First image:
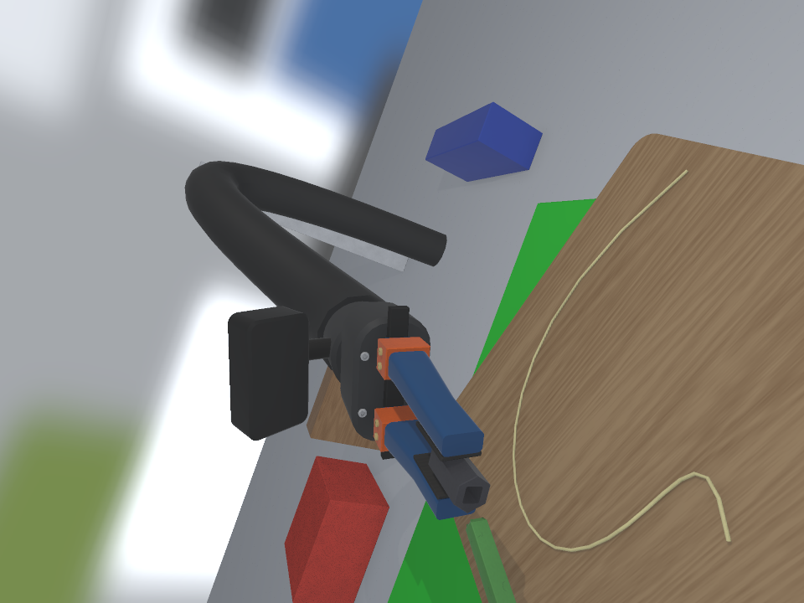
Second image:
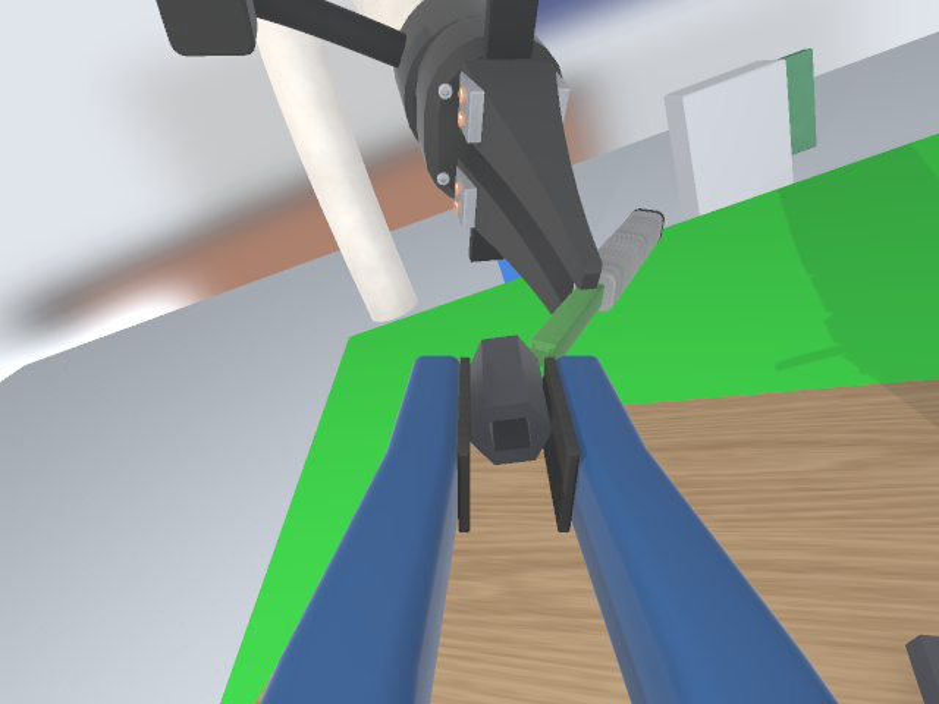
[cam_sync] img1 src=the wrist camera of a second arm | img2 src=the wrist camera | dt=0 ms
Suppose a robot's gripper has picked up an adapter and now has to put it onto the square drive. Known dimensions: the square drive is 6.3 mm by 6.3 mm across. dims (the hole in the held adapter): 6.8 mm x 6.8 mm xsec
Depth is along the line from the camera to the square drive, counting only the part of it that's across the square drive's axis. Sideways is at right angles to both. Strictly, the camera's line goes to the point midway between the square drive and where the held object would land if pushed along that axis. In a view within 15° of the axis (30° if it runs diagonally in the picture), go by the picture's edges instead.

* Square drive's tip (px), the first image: (474, 520)
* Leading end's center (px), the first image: (472, 495)
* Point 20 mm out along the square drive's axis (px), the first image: (456, 466)
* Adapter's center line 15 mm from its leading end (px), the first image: (454, 469)
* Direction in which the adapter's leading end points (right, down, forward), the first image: [0.31, 0.22, -0.93]
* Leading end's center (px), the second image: (503, 362)
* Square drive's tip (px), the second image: (540, 357)
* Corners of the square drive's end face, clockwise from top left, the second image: (529, 344), (552, 350), (550, 370), (528, 364)
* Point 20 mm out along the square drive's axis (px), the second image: (500, 406)
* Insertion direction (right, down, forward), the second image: [0.48, -0.46, 0.75]
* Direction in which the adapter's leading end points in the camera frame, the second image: [0.00, -0.50, 0.87]
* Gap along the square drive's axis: 6 mm
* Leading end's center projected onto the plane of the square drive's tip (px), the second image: (515, 349)
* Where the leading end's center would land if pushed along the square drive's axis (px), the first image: (479, 513)
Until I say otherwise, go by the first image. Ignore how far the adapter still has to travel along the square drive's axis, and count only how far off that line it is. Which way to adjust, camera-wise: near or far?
Far.
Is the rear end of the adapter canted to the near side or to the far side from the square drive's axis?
Far side
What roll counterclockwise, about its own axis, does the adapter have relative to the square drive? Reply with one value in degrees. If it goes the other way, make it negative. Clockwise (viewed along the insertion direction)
9
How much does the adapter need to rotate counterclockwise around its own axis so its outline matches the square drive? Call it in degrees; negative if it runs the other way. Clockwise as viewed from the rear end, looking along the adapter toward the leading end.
-9
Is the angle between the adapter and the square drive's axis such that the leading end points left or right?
Right
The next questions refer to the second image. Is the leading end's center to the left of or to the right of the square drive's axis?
Left
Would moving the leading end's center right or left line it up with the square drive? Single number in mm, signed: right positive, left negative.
5
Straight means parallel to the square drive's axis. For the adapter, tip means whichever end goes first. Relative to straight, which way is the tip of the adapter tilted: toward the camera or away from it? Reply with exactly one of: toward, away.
away
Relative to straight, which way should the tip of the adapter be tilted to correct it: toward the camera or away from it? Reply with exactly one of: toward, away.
toward
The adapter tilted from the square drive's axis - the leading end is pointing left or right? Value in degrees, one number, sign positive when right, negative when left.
-23
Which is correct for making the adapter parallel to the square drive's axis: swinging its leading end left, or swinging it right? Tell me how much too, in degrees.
Right, 23°
